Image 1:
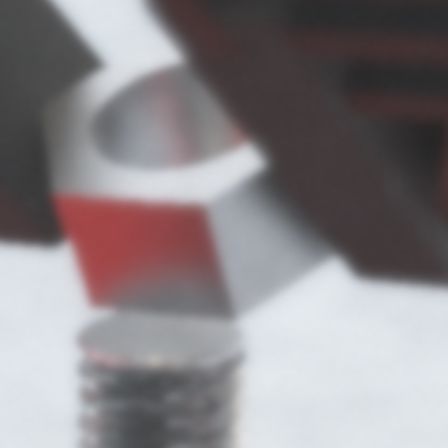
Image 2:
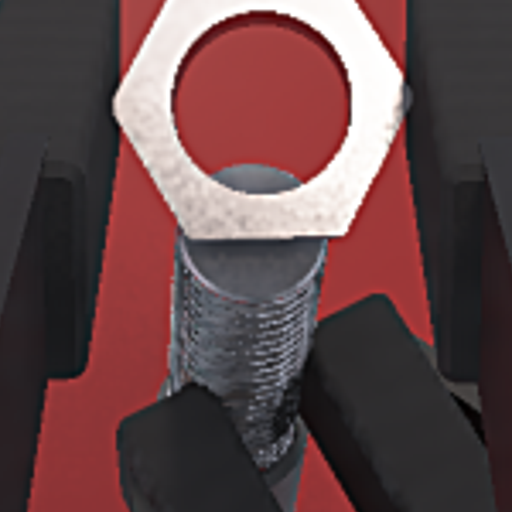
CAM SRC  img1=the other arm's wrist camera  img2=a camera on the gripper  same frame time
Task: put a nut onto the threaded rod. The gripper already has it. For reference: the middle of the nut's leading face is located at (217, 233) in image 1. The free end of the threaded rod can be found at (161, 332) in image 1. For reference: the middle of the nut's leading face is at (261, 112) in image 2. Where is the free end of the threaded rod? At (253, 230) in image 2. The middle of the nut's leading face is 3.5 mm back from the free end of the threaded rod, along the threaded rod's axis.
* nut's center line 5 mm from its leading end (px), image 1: (193, 145)
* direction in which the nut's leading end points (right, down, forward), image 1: [0.23, 0.78, 0.58]
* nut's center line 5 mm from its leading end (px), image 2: (262, 104)
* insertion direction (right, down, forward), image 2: [-0.03, 0.61, 0.79]
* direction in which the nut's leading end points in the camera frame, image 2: [0.02, 0.25, 0.97]
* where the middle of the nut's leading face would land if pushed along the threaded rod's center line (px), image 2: (258, 143)
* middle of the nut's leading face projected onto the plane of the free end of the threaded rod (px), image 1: (216, 304)
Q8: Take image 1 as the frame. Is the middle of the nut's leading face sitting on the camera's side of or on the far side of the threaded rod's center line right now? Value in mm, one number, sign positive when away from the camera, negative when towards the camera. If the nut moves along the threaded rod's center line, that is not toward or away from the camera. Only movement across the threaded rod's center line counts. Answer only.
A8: 4
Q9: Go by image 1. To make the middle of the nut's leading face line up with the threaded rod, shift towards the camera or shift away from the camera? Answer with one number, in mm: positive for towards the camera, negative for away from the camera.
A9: 4
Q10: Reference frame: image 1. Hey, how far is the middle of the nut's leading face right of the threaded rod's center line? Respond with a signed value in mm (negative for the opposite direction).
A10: 3
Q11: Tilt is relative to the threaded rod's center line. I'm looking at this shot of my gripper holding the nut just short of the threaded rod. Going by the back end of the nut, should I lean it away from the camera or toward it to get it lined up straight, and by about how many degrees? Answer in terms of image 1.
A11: Away from the camera, 20°
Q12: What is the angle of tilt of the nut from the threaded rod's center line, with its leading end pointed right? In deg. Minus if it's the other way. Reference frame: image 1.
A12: 13
